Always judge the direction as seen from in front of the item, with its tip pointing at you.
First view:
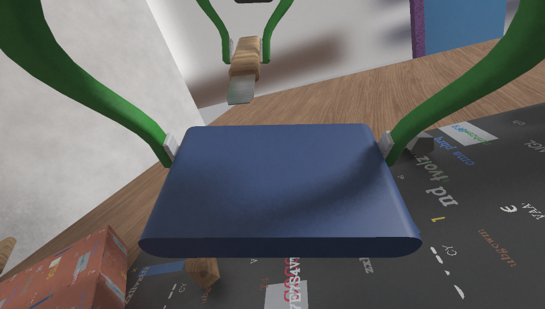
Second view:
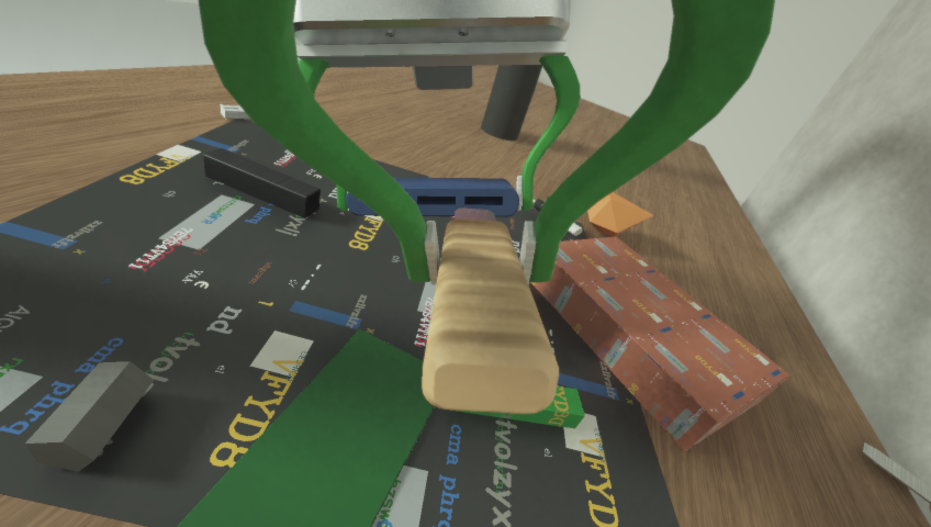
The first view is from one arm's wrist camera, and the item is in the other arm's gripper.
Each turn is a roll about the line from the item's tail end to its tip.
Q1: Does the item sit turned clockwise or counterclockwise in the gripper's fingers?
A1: counterclockwise
